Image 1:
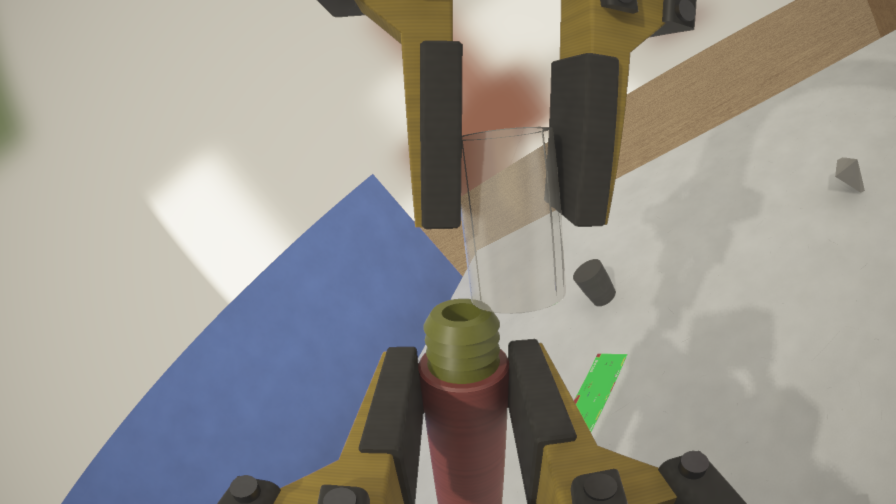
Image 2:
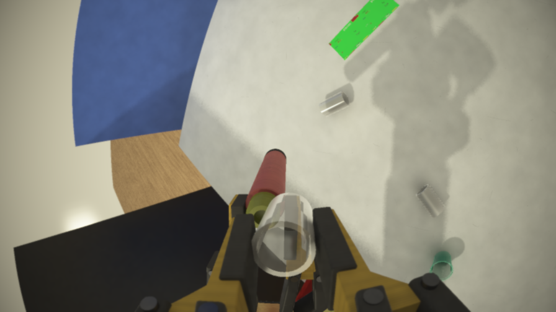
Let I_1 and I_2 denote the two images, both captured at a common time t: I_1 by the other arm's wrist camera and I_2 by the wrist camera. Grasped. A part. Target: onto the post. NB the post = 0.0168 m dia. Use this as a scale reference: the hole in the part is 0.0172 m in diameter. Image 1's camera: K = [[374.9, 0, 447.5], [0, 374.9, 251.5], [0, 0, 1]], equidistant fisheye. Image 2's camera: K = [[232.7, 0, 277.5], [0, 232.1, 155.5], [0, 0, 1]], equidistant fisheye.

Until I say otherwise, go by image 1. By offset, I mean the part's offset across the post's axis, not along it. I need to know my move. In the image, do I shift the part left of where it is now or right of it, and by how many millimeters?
Left of it, 12.6 mm
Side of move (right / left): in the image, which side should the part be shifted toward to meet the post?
Left
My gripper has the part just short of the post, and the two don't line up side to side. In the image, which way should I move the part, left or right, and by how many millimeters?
Left, 12.6 mm
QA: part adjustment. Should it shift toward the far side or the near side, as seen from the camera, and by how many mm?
Near side, 4.2 mm
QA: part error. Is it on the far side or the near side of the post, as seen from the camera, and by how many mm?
Far side, 4.2 mm
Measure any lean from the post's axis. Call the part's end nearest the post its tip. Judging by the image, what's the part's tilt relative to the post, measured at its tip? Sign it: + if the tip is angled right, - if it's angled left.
4°
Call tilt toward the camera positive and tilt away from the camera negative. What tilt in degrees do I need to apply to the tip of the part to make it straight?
-6°
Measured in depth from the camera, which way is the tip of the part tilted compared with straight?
Toward the camera
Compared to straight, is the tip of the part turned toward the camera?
Yes
